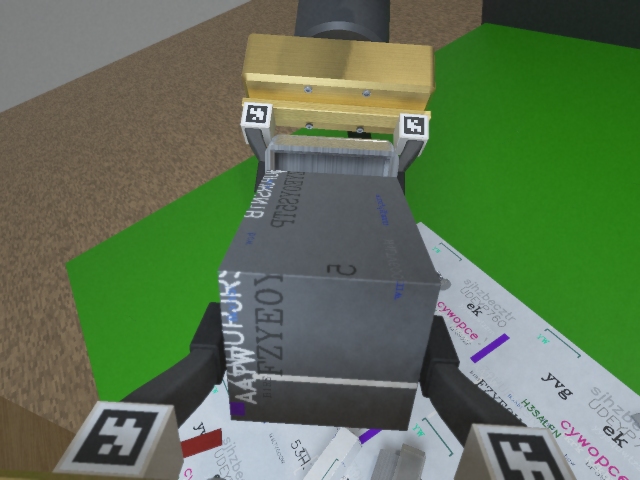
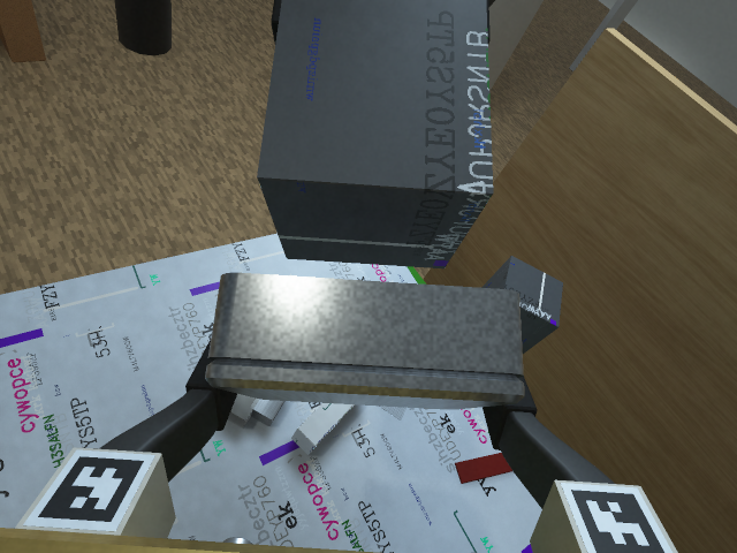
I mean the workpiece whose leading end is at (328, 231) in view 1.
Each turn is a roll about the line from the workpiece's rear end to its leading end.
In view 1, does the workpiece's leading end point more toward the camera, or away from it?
Away

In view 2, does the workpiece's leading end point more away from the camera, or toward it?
Toward
